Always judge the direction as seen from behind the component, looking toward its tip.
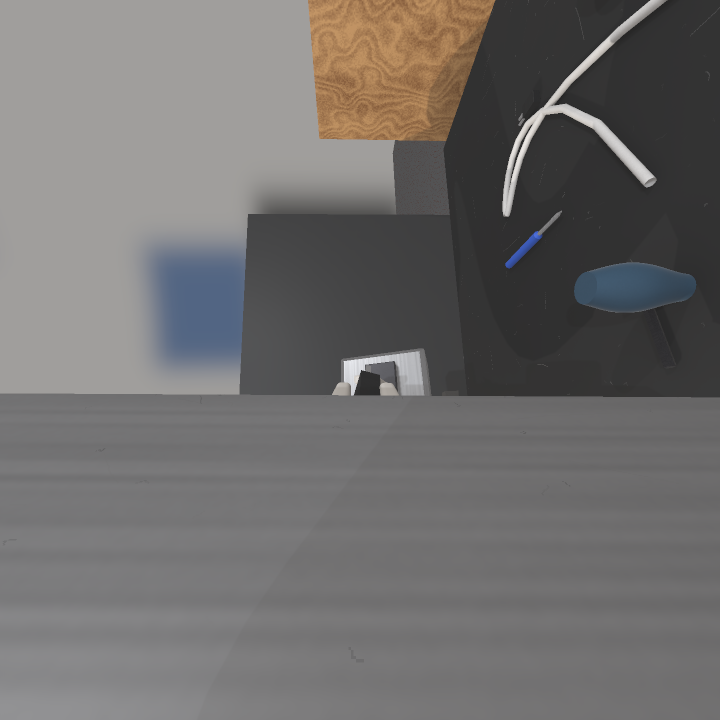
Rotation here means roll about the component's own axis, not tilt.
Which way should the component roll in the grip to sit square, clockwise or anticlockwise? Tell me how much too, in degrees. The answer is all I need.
14.7° anticlockwise
